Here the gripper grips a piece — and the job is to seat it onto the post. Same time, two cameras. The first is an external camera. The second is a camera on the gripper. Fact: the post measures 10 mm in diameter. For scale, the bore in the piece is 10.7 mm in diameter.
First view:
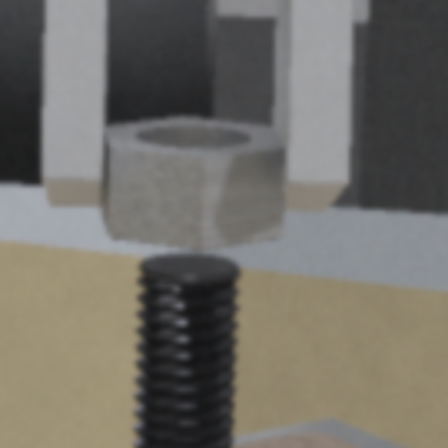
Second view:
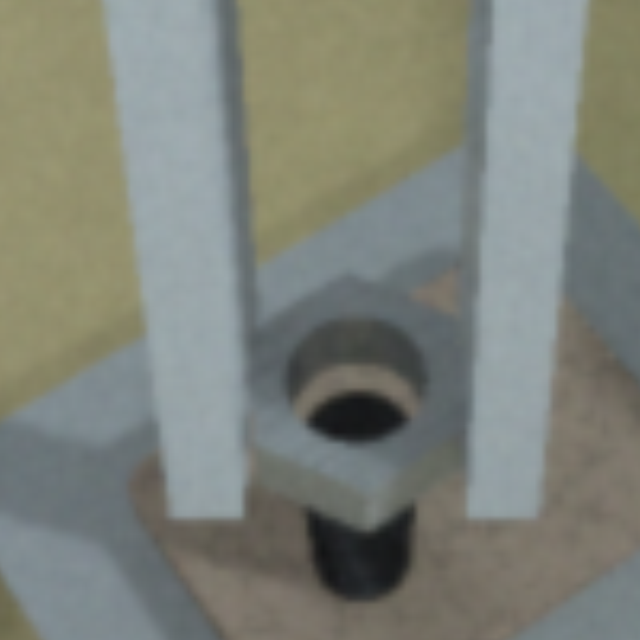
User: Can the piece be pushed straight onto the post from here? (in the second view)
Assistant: Yes. It's lined up and straight, so slide it straight on.
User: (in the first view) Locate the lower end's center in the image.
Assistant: (190, 228)
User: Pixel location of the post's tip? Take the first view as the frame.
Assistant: (189, 263)
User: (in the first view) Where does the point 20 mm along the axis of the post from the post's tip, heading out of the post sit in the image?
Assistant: (195, 48)
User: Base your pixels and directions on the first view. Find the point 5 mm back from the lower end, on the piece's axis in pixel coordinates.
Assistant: (191, 174)
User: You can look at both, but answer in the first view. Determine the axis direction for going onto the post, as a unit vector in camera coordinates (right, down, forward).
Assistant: [0.00, 0.95, 0.31]
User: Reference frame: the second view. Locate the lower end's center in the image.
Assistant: (357, 424)
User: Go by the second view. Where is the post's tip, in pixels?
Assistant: (358, 442)
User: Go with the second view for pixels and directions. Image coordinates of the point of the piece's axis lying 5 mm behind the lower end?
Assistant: (356, 398)
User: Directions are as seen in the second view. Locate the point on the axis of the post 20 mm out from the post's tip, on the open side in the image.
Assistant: (354, 329)
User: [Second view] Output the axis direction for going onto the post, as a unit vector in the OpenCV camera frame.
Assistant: [0.00, 0.46, 0.89]
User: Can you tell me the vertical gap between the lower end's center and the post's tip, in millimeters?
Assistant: 3 mm
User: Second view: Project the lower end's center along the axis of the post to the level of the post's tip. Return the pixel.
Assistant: (358, 441)
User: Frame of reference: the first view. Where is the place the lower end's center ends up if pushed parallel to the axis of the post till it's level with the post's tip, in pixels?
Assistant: (189, 263)
